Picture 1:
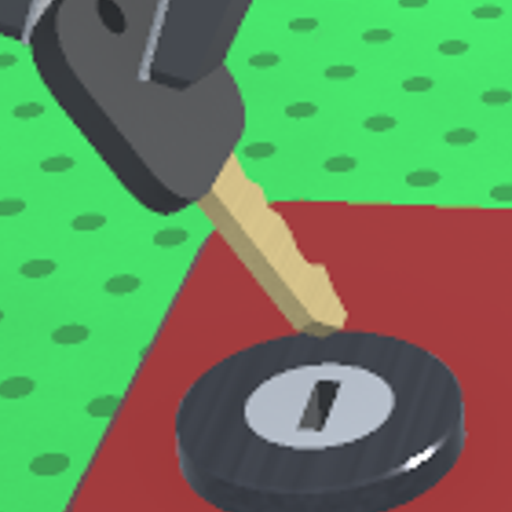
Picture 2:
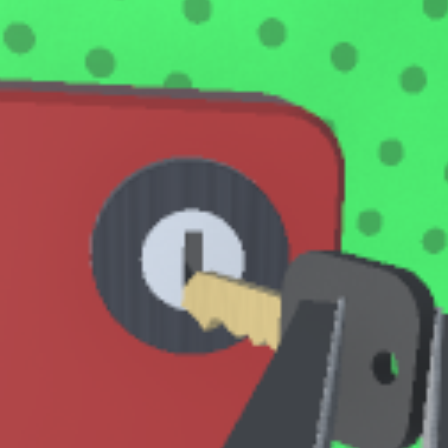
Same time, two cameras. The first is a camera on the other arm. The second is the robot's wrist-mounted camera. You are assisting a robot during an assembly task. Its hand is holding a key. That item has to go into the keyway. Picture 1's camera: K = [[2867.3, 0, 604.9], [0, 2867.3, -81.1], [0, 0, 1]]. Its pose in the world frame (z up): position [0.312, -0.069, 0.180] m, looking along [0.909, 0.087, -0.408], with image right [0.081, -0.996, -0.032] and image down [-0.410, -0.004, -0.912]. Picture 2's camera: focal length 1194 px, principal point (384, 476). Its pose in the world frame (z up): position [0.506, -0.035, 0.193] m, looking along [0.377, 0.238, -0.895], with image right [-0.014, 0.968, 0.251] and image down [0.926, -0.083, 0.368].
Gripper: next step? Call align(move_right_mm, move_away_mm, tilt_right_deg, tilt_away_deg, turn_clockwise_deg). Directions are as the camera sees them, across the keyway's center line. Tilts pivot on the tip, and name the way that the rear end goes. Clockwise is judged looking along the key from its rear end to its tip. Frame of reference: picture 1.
align(-2.1, -3.0, 31, -11, -2)
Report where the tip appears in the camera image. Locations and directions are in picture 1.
(335, 326)
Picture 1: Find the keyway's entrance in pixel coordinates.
(319, 405)
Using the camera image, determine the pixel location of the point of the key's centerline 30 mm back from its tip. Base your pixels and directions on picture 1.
(146, 85)
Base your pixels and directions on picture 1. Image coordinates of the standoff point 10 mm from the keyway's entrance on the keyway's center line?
(311, 316)
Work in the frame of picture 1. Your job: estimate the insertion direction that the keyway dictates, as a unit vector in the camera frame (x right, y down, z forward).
[0.03, 0.91, 0.41]
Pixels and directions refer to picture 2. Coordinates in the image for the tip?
(188, 296)
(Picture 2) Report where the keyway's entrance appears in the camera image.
(193, 261)
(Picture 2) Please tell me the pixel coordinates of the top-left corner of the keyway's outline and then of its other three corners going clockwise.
(184, 230), (202, 231), (201, 290), (183, 290)
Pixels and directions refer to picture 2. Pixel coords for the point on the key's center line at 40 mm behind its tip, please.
(410, 371)
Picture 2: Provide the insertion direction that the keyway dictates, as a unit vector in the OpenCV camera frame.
[-0.25, -0.37, 0.90]
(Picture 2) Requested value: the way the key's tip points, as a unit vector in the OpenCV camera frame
[-0.74, -0.31, 0.60]
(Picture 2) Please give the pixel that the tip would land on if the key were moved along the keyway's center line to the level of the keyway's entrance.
(183, 285)
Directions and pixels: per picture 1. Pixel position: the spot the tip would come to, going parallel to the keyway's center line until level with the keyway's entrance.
(340, 386)
